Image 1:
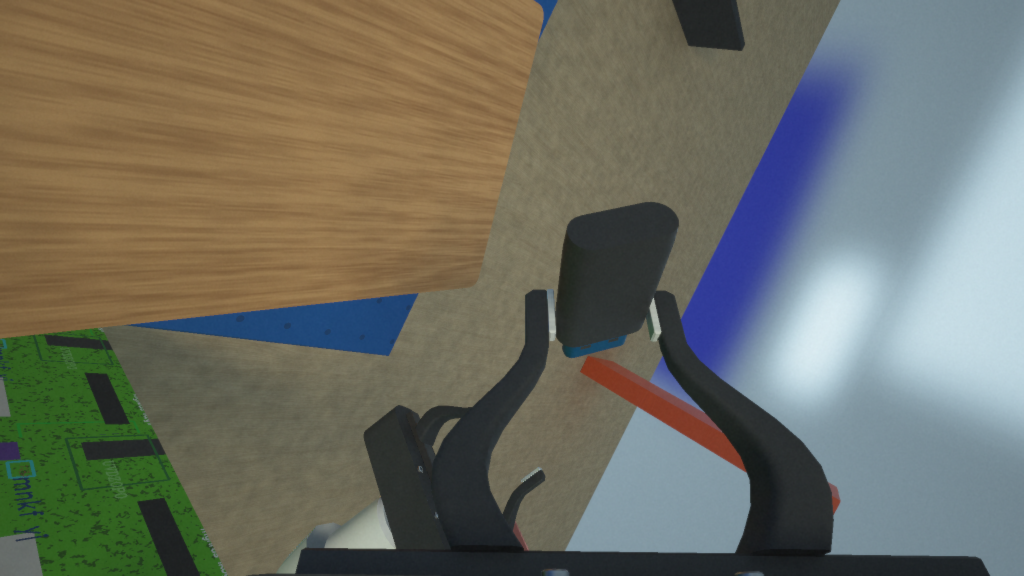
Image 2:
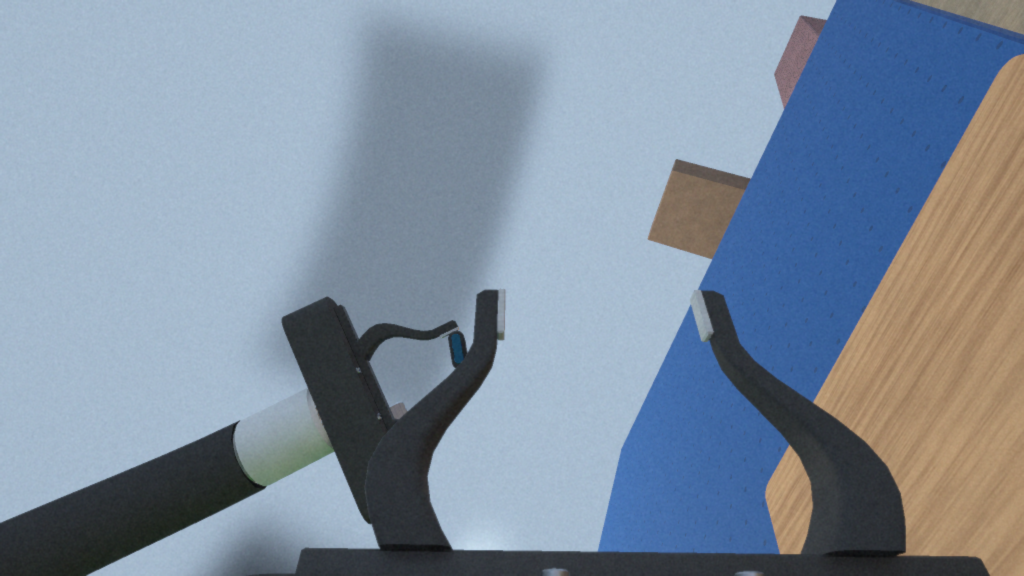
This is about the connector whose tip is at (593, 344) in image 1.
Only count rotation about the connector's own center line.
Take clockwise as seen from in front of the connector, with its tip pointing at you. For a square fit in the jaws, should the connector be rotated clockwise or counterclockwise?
Counterclockwise

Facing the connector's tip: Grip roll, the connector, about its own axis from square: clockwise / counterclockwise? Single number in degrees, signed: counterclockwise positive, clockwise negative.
-17

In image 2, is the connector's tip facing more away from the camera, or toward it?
Toward

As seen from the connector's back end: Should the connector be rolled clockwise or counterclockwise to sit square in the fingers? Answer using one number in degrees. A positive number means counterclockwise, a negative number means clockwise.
-17

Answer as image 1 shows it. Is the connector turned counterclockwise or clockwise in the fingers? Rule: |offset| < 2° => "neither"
Counterclockwise
